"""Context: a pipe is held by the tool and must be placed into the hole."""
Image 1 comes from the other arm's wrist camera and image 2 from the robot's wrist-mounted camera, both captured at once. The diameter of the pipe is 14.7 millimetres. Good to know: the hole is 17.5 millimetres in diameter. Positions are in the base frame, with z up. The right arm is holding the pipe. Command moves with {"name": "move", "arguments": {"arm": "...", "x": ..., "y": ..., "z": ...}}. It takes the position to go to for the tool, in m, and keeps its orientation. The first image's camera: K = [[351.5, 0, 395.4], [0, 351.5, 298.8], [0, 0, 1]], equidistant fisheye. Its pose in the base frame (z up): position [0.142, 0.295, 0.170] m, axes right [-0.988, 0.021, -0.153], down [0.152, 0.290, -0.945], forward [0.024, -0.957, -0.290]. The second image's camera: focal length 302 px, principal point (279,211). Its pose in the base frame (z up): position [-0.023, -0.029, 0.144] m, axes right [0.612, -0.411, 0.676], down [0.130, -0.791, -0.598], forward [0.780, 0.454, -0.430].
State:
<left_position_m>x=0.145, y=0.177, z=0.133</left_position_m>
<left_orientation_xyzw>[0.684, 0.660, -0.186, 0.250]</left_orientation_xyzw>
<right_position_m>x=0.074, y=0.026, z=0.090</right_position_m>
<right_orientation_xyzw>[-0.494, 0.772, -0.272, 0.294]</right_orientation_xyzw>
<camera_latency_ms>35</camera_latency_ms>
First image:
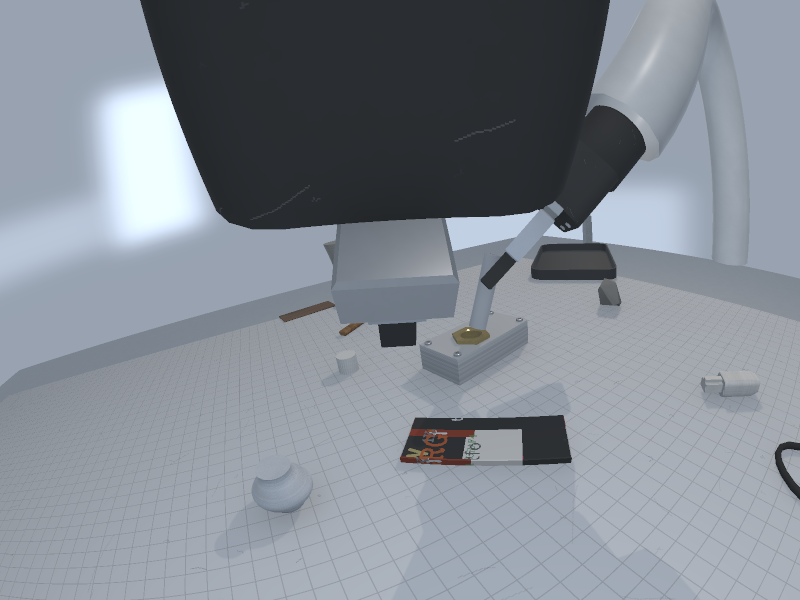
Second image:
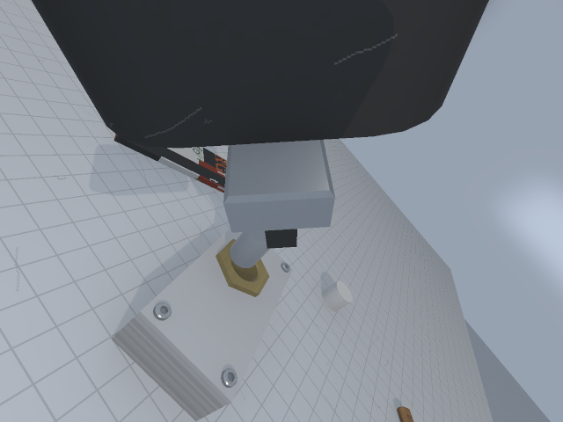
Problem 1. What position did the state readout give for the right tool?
x=0.074, y=0.026, z=0.090
